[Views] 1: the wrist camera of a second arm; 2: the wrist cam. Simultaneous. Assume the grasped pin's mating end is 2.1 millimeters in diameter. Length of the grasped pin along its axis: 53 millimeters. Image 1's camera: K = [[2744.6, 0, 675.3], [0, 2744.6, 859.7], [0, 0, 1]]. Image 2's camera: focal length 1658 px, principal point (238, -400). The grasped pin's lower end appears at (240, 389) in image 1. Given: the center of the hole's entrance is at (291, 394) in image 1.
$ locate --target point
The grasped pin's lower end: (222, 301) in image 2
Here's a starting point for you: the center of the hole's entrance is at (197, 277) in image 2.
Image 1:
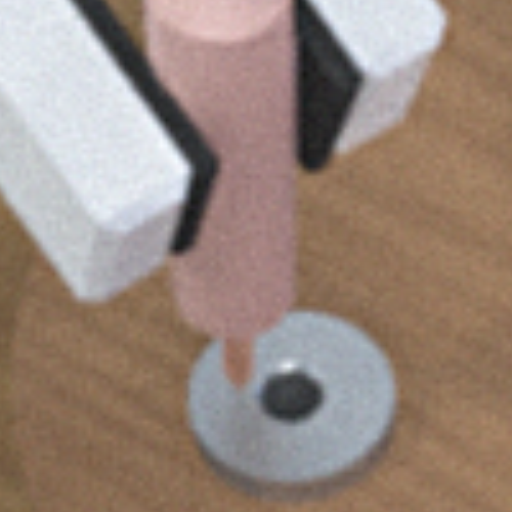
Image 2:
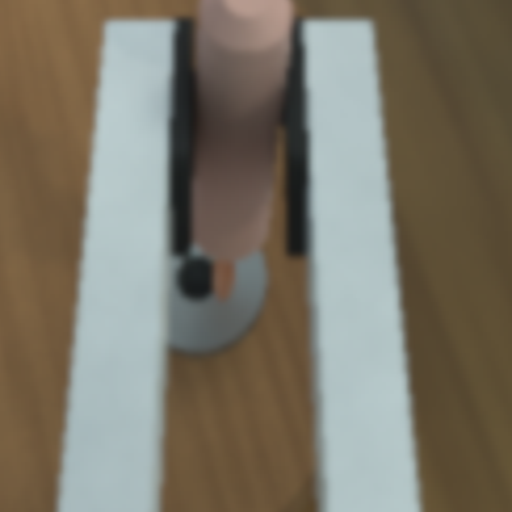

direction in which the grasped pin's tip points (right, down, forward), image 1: [-0.13, 0.27, 0.95]

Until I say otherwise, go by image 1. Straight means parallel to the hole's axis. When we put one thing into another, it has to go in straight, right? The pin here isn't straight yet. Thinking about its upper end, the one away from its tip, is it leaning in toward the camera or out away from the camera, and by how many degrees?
In toward the camera, 11 degrees.

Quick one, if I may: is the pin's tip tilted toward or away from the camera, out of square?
Away
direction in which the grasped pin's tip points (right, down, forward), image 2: [-0.05, 0.76, 0.65]
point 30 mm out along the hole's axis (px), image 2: (191, 178)
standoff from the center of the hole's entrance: 0.2 mm

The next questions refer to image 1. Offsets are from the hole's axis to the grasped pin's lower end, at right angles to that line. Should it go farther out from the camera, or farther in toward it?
Farther in toward the camera, 0.9 mm.

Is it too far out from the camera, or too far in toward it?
Too far out from the camera, 0.9 mm.
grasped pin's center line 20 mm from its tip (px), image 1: (232, 254)
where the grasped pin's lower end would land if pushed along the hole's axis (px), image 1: (240, 391)
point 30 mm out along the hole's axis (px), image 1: (249, 105)
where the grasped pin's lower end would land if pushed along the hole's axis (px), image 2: (222, 301)

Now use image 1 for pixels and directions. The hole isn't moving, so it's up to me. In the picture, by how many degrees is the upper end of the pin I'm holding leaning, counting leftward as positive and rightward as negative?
-3°

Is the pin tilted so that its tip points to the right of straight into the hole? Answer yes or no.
no

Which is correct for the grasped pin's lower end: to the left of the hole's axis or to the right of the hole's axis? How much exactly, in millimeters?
3.5 mm left

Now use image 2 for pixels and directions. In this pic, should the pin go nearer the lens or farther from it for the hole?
Farther

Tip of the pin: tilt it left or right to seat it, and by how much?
Right by 3°

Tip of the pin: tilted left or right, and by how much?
Left by 3°
